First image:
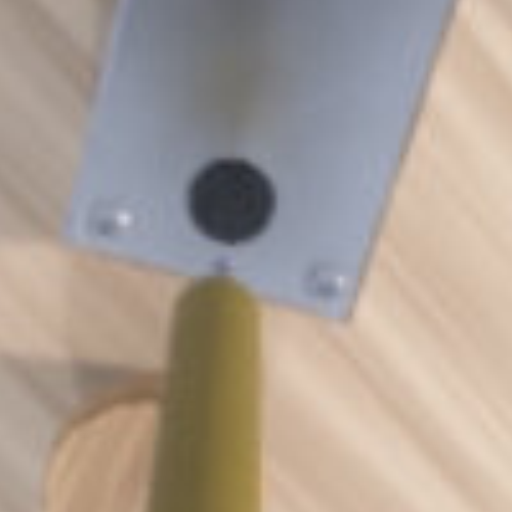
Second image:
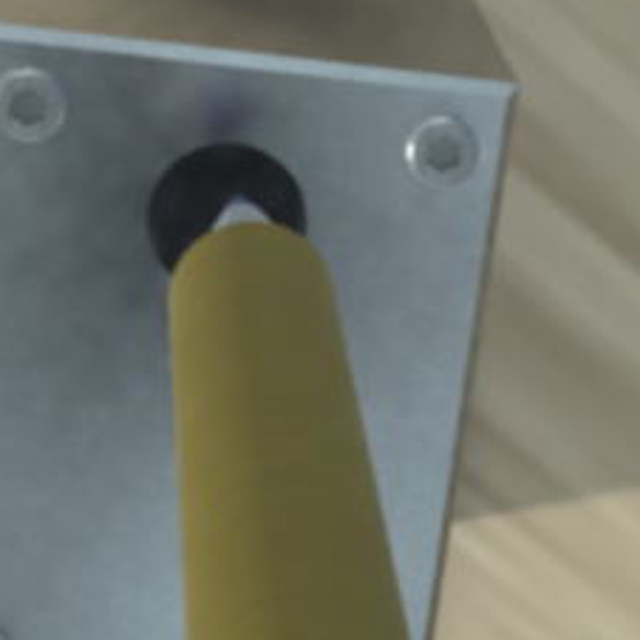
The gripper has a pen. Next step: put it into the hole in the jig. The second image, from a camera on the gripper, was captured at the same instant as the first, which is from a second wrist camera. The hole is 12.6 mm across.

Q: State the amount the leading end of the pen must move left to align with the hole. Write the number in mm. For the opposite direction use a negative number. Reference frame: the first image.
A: -1

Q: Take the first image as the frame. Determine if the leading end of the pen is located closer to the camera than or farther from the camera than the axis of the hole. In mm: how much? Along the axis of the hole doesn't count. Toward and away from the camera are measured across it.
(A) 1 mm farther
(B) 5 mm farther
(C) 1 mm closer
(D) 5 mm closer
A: B

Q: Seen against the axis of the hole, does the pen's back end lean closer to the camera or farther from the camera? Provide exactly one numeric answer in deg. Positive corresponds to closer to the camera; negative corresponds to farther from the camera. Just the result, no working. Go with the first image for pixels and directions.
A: 1.3
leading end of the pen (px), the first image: (220, 262)
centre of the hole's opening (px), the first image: (231, 201)
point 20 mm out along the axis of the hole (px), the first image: (229, 248)
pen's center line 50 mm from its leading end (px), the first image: (210, 406)
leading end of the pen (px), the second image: (238, 202)
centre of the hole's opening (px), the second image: (227, 221)
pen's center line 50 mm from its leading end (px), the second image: (273, 460)
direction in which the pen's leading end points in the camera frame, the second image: [-0.09, -0.39, 0.92]
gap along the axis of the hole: 12 mm
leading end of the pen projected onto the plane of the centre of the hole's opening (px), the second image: (233, 160)
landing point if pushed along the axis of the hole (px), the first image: (222, 233)

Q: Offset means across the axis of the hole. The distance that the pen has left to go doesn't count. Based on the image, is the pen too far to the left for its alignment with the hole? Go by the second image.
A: No

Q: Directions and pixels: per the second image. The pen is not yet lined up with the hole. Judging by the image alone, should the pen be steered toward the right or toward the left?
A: Toward the left
